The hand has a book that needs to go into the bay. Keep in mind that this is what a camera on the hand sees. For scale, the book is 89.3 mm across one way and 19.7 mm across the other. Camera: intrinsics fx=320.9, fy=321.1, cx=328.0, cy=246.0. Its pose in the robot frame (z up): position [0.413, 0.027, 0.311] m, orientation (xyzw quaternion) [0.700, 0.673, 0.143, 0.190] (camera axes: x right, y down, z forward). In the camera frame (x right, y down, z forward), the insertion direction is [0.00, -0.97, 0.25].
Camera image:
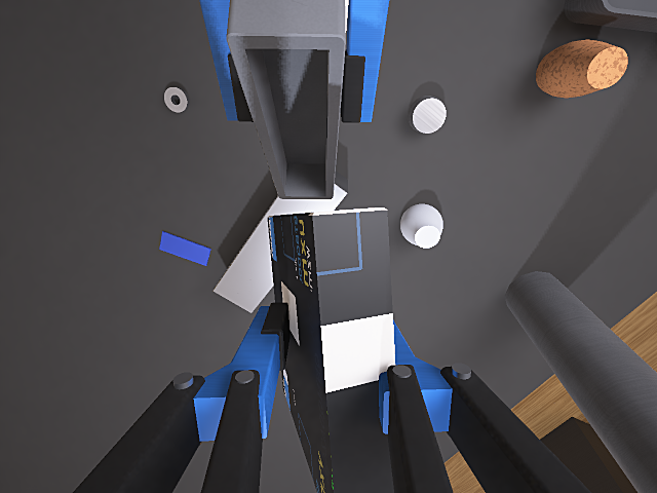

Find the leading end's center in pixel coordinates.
x=307, y=212
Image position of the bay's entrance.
x=299, y=149
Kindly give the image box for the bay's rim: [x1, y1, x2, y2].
[244, 48, 329, 196]
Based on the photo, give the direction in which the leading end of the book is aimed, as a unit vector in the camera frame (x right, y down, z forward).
[-0.07, -0.99, -0.11]
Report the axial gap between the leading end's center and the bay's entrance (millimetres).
24.2 mm
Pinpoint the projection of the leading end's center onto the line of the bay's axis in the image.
x=298, y=208
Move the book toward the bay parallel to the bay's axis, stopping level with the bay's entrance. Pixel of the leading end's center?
x=308, y=155
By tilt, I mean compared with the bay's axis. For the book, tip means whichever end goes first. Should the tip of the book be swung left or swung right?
It should be swung right.
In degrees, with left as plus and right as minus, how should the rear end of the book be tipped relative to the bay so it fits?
+6°
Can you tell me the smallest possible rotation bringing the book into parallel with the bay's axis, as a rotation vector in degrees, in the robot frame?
[2, -21, -2]
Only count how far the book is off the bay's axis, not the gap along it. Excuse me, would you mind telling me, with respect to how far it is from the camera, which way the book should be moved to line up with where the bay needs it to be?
Nearer the camera
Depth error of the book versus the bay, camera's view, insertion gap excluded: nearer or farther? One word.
farther
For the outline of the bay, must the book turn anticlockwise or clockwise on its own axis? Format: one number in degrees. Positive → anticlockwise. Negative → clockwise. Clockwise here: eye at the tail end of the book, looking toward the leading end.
16
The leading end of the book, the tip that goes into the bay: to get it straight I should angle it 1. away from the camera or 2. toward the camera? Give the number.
1
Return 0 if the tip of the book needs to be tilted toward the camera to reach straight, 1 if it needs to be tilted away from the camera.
1
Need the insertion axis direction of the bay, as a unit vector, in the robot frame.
[-0.75, 0.00, -0.67]
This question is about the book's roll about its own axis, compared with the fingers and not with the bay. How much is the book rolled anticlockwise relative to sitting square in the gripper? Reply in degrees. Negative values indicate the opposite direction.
-16
